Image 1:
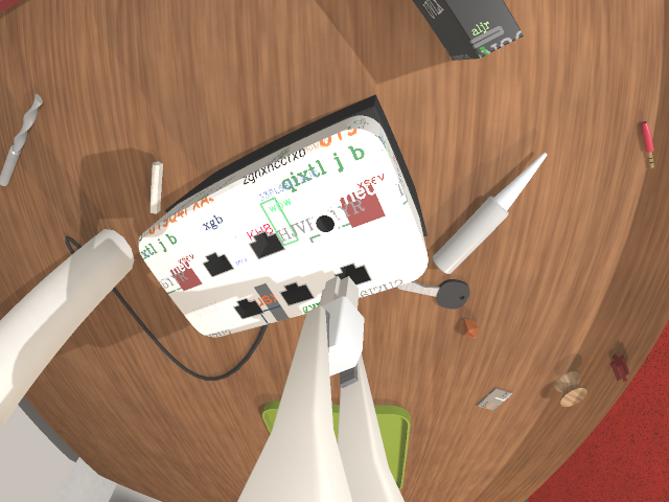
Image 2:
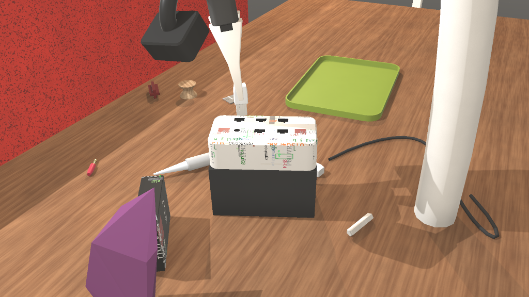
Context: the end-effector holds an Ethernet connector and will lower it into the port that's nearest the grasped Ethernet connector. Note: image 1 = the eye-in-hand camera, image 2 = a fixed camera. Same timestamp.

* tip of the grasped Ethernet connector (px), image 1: (340, 288)
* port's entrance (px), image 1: (353, 277)
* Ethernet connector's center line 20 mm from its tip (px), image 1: (335, 325)
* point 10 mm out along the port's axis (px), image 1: (350, 293)
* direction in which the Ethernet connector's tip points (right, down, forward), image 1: [0.10, -0.50, 0.86]
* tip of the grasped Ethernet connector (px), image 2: (241, 114)
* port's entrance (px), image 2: (239, 119)
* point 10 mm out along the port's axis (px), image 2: (238, 111)
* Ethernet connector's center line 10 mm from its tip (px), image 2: (241, 106)
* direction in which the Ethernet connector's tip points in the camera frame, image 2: [0.03, 0.85, 0.53]
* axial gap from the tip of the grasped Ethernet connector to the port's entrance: 8 mm
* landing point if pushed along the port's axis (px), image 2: (242, 120)
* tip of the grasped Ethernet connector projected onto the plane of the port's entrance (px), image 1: (343, 276)
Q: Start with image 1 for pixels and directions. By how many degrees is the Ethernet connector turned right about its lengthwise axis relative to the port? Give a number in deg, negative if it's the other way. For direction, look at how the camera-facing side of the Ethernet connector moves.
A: -10.4
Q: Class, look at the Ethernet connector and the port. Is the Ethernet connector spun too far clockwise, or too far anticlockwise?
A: anticlockwise
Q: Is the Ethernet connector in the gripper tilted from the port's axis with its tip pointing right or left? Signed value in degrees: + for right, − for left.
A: -1.1
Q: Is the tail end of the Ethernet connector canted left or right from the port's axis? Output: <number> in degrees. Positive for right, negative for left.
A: 1.1
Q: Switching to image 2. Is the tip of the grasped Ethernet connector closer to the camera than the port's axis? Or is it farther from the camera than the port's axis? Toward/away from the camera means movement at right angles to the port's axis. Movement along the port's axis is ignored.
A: closer
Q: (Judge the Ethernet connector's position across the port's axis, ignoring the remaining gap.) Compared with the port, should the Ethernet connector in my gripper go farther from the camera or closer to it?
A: It should go farther from the camera.
